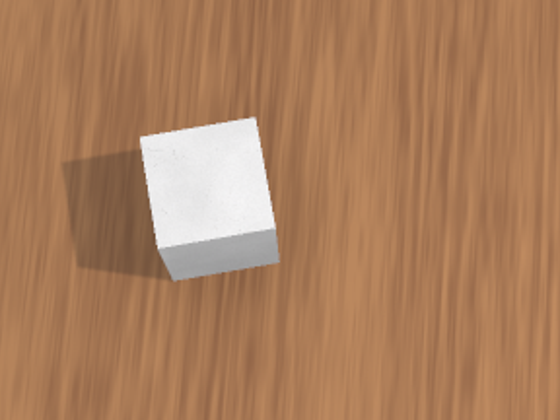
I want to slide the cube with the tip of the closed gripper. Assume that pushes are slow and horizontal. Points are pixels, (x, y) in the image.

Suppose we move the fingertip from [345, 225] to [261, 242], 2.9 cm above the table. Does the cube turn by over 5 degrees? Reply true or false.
true
